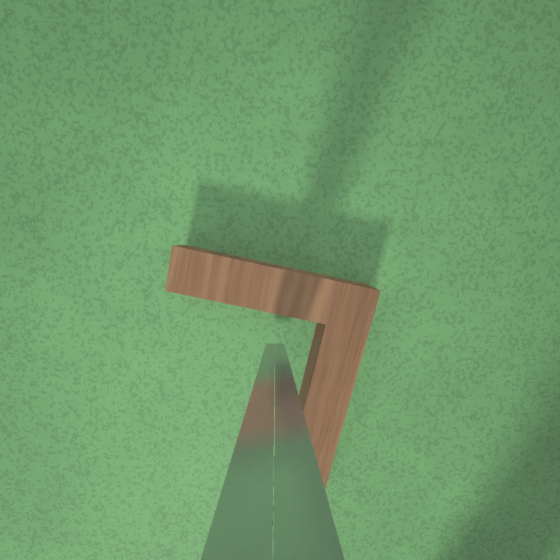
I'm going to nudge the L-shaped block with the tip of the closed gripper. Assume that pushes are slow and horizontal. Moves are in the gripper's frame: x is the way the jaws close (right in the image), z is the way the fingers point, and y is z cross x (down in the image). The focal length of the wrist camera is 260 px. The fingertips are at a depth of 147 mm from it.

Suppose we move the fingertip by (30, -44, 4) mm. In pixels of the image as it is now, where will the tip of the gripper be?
(331, 269)

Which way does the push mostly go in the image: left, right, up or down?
up

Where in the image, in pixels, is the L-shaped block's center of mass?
(297, 351)

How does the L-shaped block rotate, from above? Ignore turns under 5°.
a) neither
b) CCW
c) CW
c

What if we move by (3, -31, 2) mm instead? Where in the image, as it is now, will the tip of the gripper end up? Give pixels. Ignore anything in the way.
(280, 293)
